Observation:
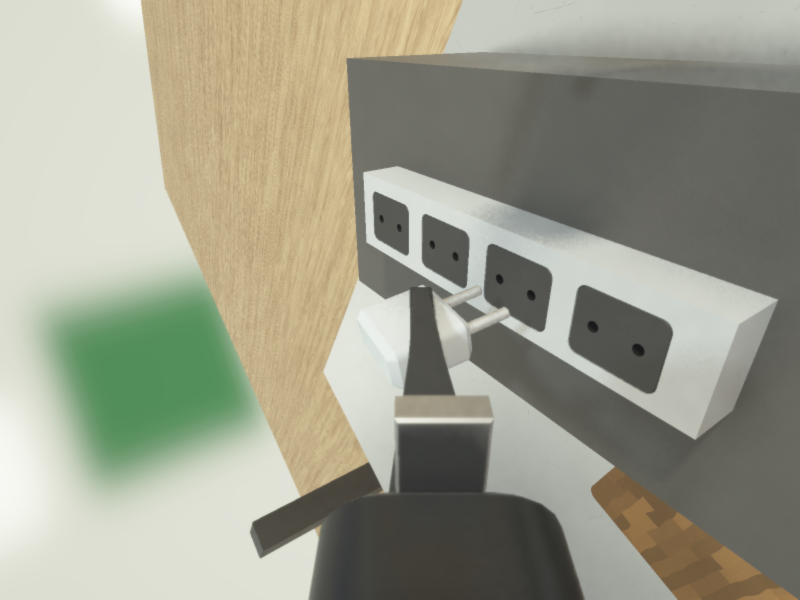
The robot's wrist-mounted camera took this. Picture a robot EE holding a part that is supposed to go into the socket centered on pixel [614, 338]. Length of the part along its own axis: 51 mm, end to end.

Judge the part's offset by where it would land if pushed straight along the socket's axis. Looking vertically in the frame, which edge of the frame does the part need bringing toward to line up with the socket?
The bottom edge
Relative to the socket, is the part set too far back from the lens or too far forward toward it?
Too far back from the lens, 21.1 mm.
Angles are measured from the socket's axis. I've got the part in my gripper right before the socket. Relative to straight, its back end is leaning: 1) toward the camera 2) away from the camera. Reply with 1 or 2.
2
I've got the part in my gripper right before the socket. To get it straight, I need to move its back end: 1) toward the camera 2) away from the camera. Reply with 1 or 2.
1
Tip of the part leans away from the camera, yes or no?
No
